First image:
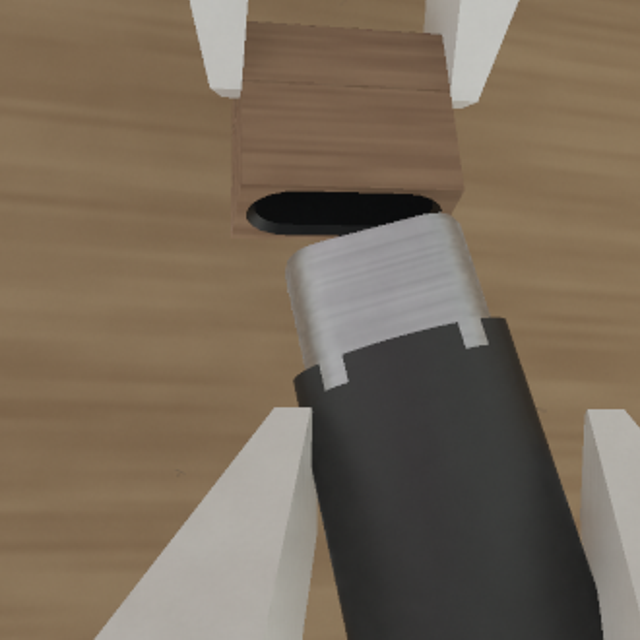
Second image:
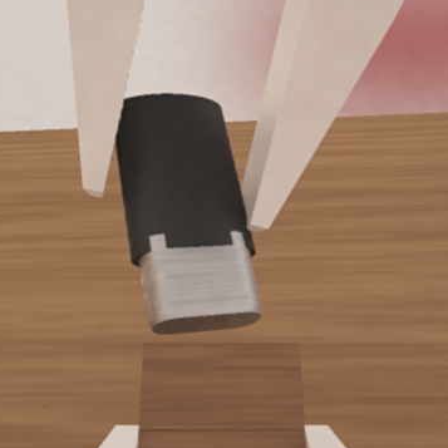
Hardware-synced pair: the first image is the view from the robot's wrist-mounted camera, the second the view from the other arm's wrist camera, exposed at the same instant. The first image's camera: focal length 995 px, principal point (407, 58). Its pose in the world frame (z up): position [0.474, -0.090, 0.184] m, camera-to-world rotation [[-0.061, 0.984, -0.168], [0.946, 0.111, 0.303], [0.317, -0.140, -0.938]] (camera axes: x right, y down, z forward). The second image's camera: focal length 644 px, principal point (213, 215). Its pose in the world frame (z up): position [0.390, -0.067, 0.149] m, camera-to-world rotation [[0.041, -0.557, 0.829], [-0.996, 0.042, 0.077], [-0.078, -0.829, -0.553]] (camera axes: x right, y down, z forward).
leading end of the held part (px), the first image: (371, 243)
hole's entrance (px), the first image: (345, 215)
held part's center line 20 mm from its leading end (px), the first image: (417, 410)
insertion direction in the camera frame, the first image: [-0.09, -0.81, 0.58]
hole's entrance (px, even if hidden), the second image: (220, 354)
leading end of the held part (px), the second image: (207, 323)
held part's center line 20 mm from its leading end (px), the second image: (189, 226)
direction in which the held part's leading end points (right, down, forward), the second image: [0.18, 0.86, -0.47]
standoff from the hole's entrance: 4.9 mm
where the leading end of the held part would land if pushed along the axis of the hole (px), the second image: (207, 350)
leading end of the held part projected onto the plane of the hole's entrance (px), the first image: (368, 205)
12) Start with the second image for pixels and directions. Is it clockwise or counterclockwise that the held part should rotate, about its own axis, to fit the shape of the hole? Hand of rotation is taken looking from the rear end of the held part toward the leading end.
clockwise
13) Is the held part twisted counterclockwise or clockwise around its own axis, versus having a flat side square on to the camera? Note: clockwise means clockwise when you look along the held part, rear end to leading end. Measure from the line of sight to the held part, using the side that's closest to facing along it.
counterclockwise
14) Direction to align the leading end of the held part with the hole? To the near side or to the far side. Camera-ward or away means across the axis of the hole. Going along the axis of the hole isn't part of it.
far side
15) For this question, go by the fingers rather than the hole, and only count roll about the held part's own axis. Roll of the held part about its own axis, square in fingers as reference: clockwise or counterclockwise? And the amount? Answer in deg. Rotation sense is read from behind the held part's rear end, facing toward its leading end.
0 deg
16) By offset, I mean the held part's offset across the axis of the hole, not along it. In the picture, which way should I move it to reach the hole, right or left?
right
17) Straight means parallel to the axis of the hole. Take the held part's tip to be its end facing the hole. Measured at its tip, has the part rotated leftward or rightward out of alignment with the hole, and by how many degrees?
Rightward, 10°
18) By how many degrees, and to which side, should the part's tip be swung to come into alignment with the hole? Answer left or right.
10 degrees, left
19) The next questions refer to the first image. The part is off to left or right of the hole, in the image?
Right
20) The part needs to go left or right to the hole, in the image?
Left
